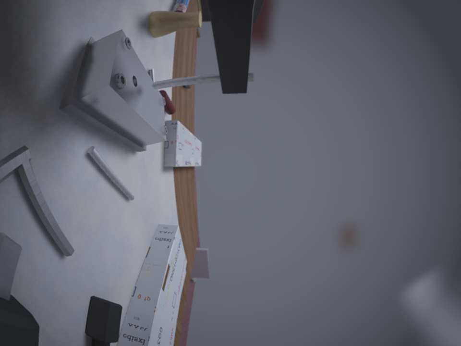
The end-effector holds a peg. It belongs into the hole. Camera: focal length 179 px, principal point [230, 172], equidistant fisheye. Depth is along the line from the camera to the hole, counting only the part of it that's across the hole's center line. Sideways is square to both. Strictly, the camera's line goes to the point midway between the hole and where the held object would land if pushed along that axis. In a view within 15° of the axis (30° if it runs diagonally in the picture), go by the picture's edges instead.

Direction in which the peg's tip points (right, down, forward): [-1.00, 0.02, 0.04]
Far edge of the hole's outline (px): [137, 80]
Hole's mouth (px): [134, 81]
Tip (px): [152, 86]
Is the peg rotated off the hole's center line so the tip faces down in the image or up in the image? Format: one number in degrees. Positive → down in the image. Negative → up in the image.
-5
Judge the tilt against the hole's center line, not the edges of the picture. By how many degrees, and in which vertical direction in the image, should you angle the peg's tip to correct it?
5° down
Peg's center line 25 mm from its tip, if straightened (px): [200, 75]
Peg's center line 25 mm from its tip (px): [199, 79]
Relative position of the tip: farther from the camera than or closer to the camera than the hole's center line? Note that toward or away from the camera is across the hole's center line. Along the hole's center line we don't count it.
Farther
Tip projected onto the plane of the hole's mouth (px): [143, 88]
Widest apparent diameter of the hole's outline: 12 px
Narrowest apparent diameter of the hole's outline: 4 px
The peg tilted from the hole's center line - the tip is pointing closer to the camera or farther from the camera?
Farther
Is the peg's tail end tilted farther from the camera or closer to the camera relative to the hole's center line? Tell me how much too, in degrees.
9° closer
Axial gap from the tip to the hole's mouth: 5 mm
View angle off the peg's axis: 65°
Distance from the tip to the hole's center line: 10 mm
